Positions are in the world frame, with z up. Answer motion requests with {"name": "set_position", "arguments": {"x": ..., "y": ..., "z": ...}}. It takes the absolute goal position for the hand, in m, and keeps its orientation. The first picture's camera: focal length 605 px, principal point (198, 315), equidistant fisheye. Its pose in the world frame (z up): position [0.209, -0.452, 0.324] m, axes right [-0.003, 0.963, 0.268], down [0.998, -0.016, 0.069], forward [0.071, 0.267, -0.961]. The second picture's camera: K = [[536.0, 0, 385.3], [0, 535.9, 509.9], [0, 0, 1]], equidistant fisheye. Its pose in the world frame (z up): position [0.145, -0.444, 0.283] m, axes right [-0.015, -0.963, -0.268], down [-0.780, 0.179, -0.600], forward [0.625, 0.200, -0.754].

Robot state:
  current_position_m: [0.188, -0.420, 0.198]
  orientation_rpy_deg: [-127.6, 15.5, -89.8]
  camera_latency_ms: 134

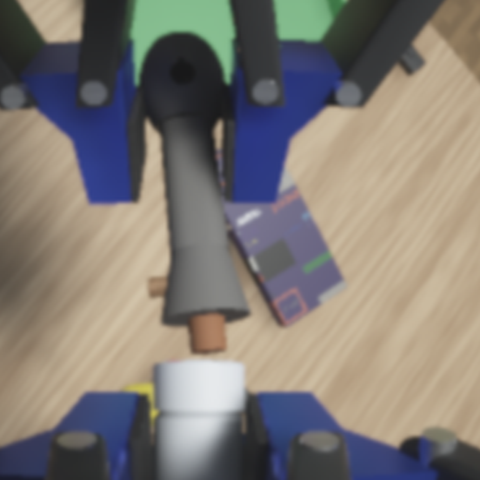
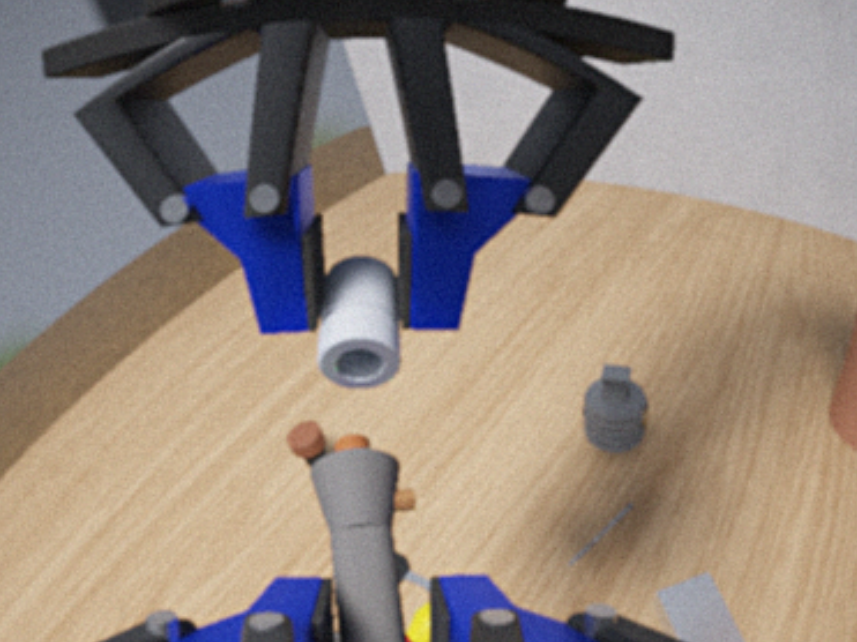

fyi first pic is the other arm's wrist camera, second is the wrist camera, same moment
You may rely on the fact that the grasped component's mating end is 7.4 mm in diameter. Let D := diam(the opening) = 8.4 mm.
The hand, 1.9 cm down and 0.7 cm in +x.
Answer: {"name": "set_position", "arguments": {"x": 0.195, "y": -0.420, "z": 0.179}}
